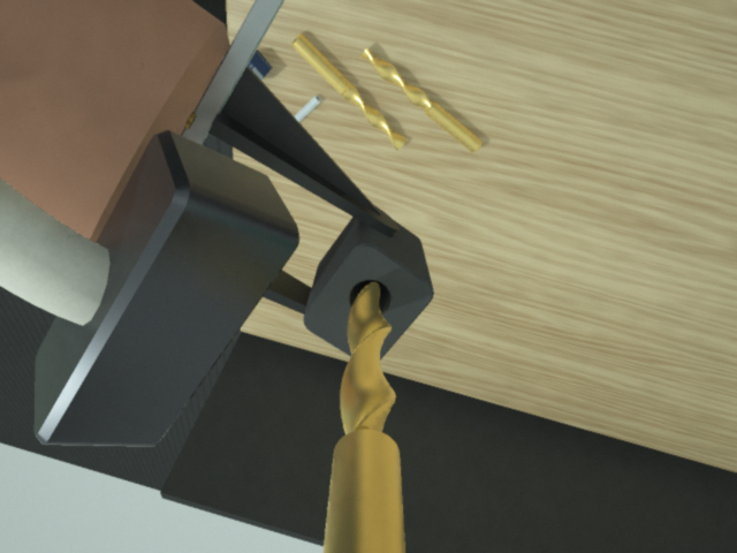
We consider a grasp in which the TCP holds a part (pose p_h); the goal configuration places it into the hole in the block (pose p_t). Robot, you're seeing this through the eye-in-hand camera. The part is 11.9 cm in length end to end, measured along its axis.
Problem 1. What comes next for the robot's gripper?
It's lined up and straight, so push it straight in.

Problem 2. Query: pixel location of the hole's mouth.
(370, 299)

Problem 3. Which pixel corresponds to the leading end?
(370, 299)

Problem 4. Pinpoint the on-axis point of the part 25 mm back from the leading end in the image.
(369, 341)

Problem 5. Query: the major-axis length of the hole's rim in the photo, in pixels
41

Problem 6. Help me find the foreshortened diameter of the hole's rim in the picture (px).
37

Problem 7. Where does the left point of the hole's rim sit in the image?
(349, 298)

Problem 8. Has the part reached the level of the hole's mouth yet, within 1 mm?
Yes

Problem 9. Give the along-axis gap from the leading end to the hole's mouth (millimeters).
0.2

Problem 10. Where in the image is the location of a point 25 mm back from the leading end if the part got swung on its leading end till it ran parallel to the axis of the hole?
(369, 341)

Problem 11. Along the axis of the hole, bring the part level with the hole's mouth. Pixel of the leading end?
(370, 299)
